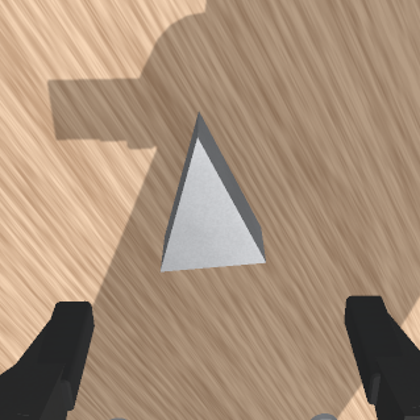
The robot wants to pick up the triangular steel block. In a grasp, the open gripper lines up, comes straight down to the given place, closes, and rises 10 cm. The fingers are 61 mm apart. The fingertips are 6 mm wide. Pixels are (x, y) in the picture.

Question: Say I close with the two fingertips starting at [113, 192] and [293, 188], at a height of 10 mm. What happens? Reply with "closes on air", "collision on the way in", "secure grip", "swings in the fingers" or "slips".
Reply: secure grip
